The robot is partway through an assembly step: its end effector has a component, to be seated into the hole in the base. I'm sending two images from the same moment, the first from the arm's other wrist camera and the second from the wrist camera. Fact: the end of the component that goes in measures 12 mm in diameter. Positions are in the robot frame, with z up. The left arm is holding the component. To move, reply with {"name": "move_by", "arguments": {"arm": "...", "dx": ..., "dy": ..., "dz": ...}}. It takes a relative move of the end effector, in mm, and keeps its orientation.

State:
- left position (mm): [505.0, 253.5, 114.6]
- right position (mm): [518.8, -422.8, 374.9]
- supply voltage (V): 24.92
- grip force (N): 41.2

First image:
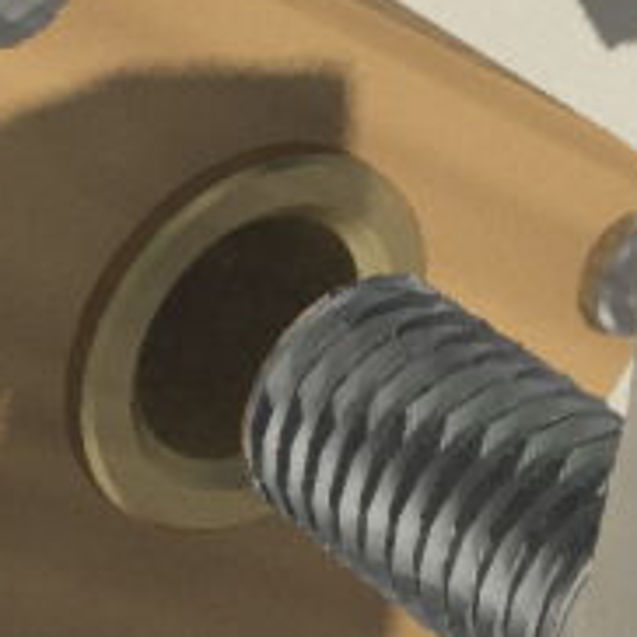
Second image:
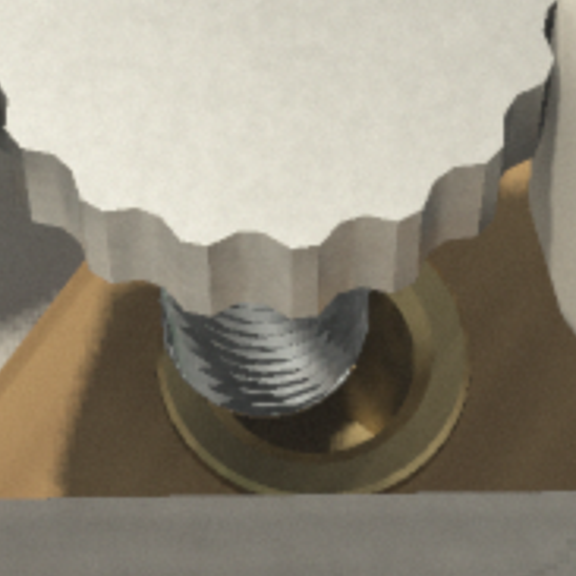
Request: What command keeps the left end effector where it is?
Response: {"name": "move_by", "arguments": {"arm": "left", "dx": 0.0, "dy": 0.0, "dz": 0.0}}

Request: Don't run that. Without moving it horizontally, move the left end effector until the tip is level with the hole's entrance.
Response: {"name": "move_by", "arguments": {"arm": "left", "dx": 0.0, "dy": 0.0, "dz": -9.0}}
